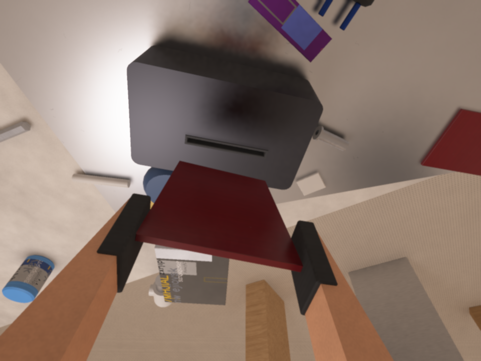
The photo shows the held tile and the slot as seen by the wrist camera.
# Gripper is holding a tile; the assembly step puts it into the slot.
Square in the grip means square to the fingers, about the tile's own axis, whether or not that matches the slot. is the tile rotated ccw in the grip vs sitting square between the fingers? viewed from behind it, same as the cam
no
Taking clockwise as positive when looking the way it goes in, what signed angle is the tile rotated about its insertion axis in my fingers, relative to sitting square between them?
3°
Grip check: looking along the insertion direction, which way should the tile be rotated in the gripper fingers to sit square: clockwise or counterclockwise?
Counterclockwise
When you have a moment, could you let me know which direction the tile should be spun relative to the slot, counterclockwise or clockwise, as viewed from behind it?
Counterclockwise
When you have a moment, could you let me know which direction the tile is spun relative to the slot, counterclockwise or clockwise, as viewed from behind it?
Clockwise
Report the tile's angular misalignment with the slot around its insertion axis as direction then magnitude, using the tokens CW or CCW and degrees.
CW 4
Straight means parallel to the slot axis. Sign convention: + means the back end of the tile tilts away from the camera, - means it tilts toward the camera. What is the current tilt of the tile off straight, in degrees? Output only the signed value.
-20
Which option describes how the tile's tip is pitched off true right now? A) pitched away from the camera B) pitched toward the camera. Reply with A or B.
A
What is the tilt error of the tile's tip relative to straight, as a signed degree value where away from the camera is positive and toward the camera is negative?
+20°
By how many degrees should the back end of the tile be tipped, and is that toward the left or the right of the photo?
2°, toward the left.
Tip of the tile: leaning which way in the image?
Left
